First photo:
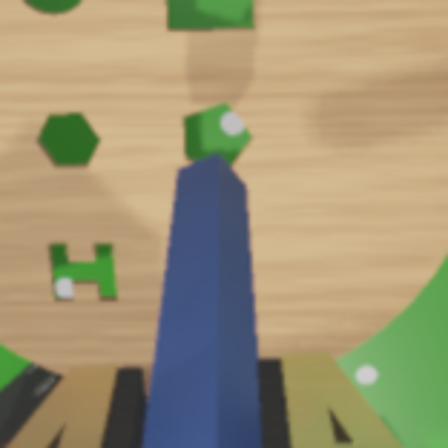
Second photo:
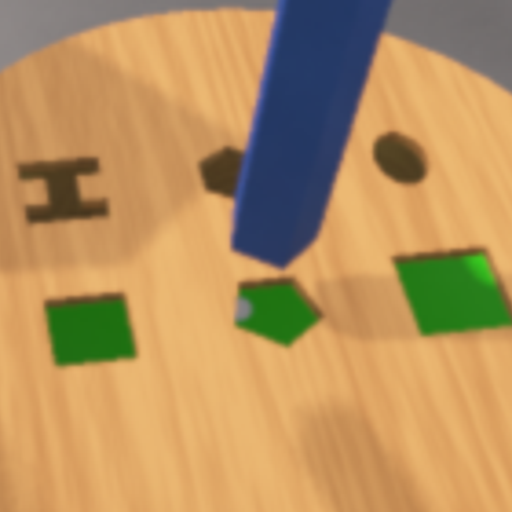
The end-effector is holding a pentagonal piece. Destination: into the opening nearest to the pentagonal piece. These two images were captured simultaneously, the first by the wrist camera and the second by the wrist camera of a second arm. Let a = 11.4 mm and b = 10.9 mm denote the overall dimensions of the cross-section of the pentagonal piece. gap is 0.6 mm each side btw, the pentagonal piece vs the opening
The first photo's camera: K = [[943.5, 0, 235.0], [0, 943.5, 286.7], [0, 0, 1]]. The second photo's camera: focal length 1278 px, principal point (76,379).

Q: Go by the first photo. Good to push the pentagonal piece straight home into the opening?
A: Not yet. Swing the pentagonal piece's rear end 2° left, pivoting on its tip. Roll it 2° clockwise, as seen from its rear end. Shift the pentagonal piece 3.1 mm closer to the camera. Then push it straight in.
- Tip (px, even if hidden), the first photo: (209,186)
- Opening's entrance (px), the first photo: (215,138)
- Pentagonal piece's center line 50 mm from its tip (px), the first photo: (204,345)
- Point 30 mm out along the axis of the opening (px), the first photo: (205,204)
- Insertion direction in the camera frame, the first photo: [0.02, -0.46, 0.89]
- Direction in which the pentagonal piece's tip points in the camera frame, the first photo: [-0.01, -0.45, 0.89]
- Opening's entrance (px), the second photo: (275,309)
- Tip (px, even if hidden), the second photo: (269,236)
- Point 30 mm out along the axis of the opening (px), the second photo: (316,149)
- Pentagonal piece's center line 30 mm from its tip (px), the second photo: (316,56)
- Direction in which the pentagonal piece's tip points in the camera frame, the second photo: [-0.04, 0.54, 0.84]
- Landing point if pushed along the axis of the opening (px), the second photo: (252,309)
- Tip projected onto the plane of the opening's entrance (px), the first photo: (213,155)
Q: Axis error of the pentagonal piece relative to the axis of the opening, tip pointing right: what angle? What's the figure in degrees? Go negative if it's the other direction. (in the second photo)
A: -1
